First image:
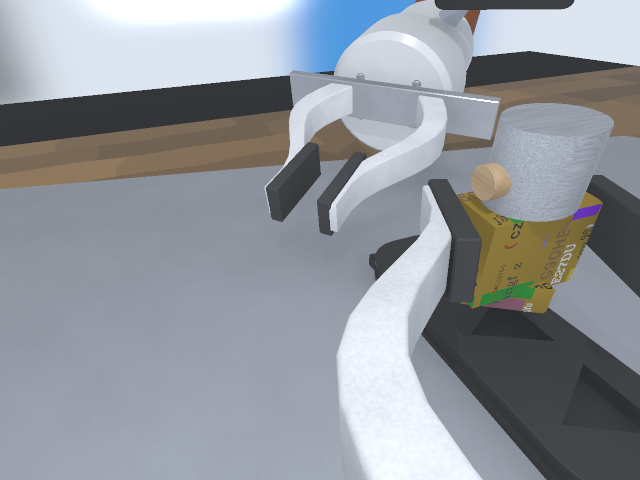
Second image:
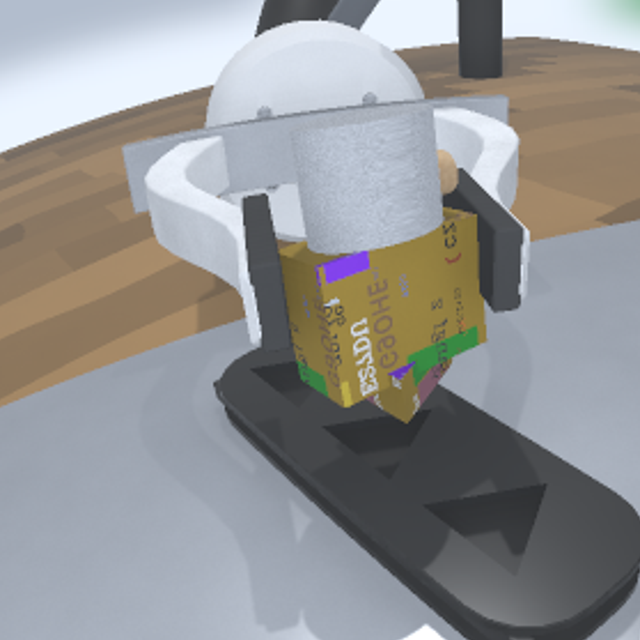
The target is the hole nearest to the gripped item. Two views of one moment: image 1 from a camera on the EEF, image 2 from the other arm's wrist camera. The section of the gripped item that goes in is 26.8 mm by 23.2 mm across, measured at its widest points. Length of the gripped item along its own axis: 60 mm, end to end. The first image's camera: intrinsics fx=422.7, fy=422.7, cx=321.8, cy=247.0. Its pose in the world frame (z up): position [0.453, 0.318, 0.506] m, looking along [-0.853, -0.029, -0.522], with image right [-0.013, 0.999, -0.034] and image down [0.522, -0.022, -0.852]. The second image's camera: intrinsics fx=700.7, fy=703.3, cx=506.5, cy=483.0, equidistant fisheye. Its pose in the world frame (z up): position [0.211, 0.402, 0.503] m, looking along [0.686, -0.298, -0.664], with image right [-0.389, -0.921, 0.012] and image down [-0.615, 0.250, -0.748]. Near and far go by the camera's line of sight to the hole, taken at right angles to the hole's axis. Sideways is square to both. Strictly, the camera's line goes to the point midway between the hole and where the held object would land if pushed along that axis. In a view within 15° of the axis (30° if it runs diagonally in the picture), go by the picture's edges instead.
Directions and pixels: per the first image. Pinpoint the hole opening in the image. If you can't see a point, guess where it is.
(507, 322)
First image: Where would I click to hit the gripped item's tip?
(497, 293)
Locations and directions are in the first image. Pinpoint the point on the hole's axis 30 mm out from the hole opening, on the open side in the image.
(525, 249)
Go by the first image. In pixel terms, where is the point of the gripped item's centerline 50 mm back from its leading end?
(543, 156)
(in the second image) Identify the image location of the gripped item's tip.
(399, 390)
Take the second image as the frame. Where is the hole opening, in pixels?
(380, 436)
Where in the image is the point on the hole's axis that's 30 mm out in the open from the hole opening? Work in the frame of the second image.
(367, 322)
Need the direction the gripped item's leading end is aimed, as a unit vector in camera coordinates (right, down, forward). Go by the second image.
[0.06, 0.79, 0.61]
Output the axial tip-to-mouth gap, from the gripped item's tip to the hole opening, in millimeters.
12.2 mm
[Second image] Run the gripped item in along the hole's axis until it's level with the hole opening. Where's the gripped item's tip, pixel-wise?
(404, 433)
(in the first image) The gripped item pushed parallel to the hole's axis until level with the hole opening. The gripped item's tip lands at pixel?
(491, 320)
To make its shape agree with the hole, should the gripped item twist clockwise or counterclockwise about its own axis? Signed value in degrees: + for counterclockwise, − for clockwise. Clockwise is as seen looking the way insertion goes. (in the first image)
1.7
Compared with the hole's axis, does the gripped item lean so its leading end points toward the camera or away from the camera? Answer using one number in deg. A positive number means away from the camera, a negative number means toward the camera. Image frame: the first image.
3.9
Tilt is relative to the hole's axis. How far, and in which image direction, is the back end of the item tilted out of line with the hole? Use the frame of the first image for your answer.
4.1° to the right
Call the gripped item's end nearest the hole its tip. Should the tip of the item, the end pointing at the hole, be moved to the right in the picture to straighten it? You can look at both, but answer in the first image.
Yes
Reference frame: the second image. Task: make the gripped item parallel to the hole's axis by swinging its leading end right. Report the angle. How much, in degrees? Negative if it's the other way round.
-3.0
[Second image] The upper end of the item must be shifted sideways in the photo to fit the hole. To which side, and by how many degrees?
Right, 3.0°
